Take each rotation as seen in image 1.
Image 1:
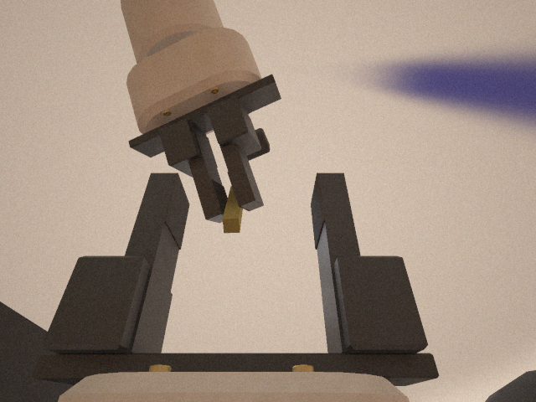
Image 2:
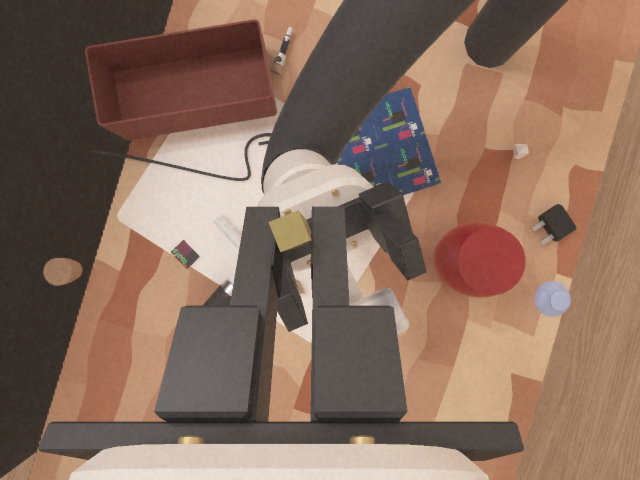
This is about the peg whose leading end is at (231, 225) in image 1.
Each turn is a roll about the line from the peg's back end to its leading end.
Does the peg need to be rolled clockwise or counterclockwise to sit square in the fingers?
counterclockwise
